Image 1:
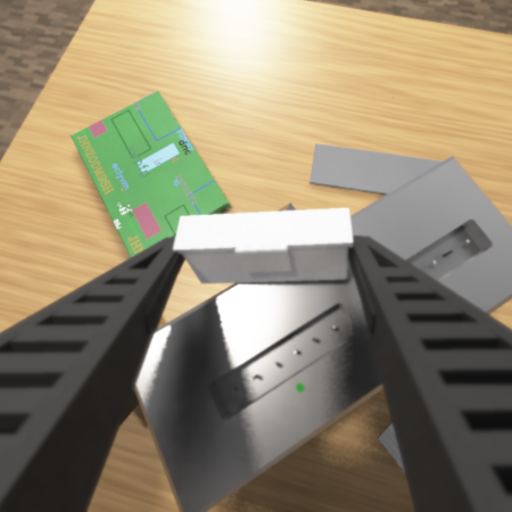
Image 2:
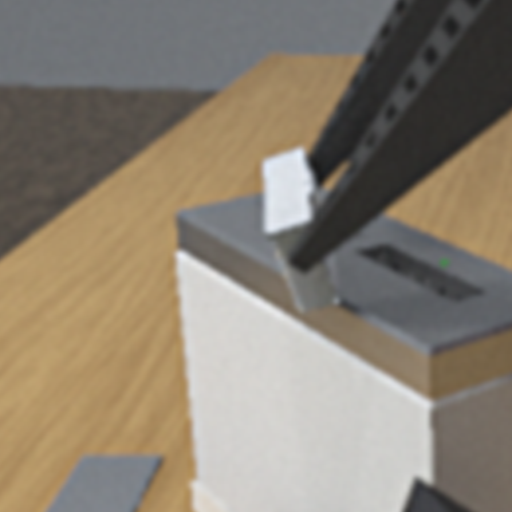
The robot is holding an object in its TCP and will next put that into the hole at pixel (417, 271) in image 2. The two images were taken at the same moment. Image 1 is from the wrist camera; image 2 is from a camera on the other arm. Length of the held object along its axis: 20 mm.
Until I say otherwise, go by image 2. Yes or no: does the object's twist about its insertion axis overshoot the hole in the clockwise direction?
Yes
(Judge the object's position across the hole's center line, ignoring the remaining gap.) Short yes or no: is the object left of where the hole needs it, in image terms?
Yes
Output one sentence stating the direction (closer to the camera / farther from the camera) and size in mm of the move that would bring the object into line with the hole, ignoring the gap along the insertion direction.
Move it 4.2 mm farther from the camera.
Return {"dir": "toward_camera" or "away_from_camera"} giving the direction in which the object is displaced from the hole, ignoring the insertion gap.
{"dir": "toward_camera"}
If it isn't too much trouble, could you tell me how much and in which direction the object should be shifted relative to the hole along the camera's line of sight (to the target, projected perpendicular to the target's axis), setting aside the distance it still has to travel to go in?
4.2 mm away from the camera
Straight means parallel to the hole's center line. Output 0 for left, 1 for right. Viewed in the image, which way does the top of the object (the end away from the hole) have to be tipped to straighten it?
1
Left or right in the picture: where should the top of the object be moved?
Right
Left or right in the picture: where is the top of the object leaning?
Left
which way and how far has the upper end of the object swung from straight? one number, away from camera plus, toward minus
-6°
